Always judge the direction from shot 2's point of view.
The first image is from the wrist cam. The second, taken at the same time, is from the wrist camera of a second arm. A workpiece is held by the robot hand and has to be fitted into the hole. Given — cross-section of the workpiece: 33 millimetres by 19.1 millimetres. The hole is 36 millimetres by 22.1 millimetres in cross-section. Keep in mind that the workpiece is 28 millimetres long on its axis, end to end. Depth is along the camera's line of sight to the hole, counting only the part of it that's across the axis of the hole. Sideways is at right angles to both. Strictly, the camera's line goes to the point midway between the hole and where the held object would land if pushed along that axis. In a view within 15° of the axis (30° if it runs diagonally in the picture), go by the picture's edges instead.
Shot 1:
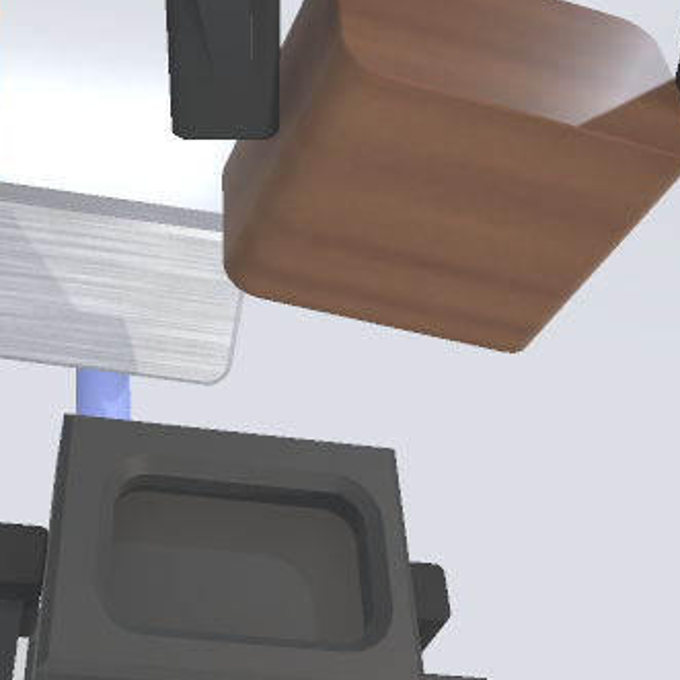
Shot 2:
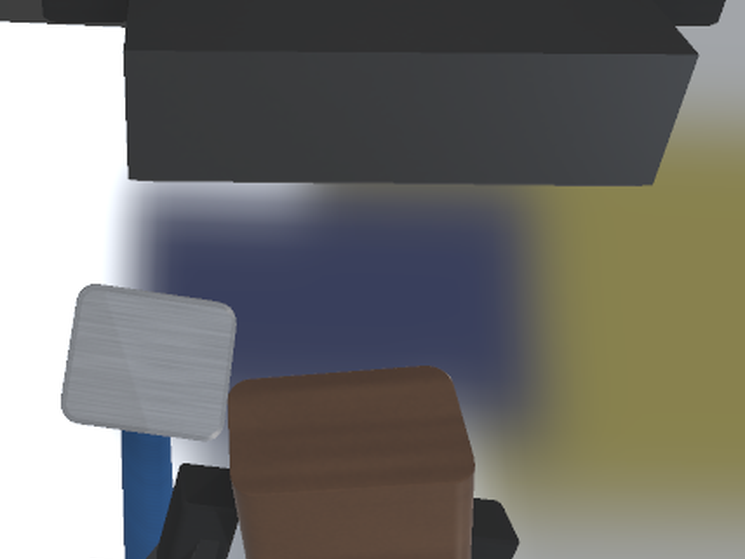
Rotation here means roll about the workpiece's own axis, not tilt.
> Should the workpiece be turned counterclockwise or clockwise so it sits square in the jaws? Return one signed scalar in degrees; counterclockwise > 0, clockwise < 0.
2
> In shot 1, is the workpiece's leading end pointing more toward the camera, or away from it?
away
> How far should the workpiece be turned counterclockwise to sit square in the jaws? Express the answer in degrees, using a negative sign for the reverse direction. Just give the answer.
2
